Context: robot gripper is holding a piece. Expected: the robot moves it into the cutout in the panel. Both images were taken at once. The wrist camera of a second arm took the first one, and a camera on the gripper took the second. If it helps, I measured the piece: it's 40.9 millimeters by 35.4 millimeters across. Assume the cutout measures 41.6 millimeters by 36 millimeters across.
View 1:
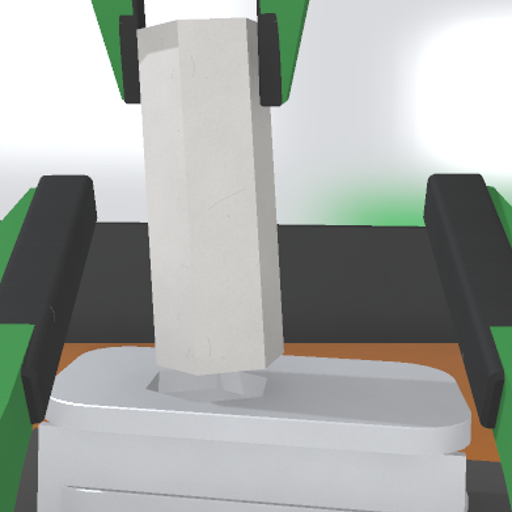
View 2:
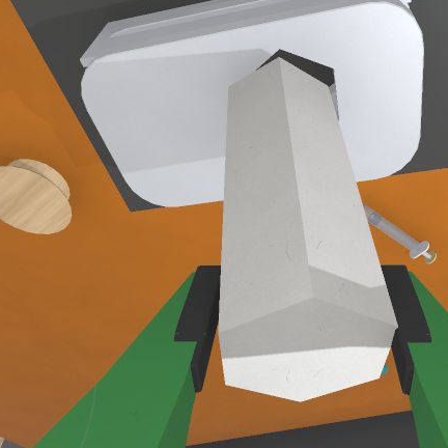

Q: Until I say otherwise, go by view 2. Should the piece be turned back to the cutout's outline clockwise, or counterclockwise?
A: counterclockwise
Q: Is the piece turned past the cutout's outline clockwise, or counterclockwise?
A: clockwise
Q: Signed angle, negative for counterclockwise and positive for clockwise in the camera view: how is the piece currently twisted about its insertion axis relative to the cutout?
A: 12°
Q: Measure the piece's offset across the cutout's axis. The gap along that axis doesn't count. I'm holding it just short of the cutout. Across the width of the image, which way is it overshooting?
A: To the left.
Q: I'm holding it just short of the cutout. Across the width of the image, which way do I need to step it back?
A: To the right.
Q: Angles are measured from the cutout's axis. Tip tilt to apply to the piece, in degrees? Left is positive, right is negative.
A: -5°
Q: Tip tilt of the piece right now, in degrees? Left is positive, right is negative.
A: +5°
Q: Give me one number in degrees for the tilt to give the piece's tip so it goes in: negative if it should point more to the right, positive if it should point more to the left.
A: -5°
